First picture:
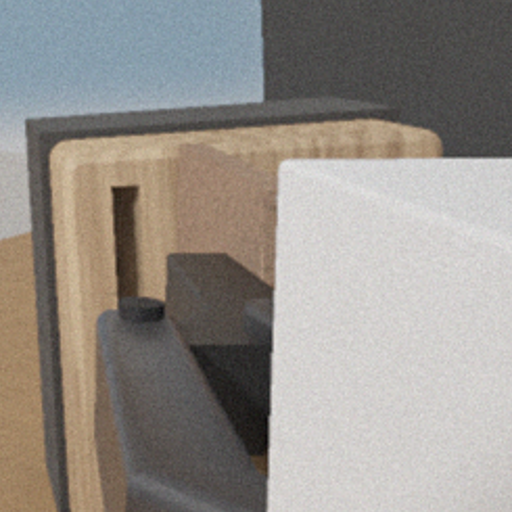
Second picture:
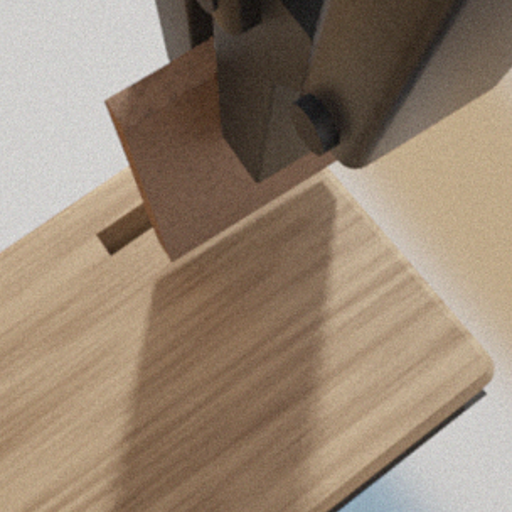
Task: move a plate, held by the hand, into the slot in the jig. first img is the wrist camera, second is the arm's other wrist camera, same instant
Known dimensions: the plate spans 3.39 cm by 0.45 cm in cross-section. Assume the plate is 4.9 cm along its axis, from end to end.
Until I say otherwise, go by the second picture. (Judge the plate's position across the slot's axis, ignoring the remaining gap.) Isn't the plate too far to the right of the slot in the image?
Yes

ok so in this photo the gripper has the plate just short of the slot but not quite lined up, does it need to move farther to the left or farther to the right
farther to the left

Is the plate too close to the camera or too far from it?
Too close

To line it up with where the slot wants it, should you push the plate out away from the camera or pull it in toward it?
Push out

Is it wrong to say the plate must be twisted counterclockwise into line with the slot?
No

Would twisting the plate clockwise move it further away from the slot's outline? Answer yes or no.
Yes
